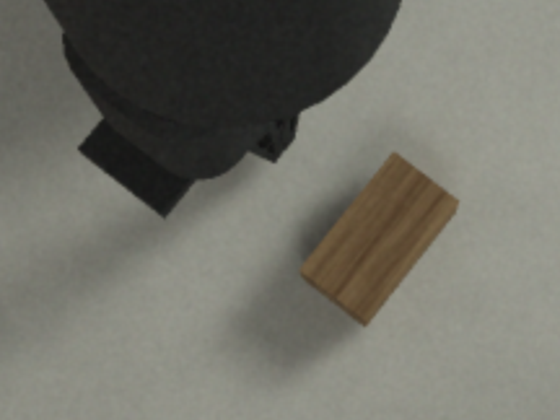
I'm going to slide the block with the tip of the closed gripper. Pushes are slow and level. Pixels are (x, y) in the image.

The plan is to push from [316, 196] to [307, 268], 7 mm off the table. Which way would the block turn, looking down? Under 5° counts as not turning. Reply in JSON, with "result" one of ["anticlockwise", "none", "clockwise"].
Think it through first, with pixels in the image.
In the image, it goes mostly down.
The center of mass is at [379, 240].
The push's line passes left of the center of mass.
Pushing down, left of the center of mass, turns it counterclockwise.
Answer: {"result": "anticlockwise"}
